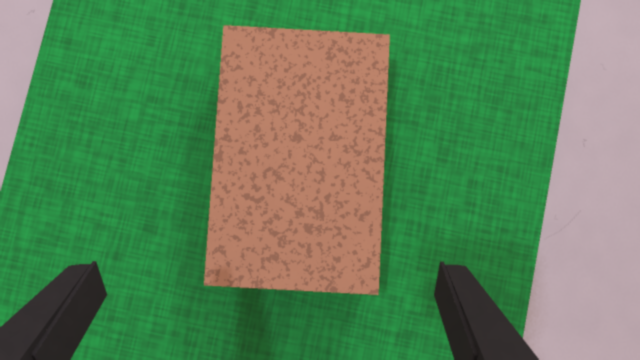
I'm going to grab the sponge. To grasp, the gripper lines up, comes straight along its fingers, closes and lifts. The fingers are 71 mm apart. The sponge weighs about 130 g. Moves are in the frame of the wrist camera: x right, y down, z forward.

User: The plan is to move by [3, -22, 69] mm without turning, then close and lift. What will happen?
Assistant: It's held firmly, and lifts cleanly.

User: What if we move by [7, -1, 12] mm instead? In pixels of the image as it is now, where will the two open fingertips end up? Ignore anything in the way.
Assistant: [155, 262] and [452, 263]

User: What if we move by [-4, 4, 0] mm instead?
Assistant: [82, 298] and [416, 298]
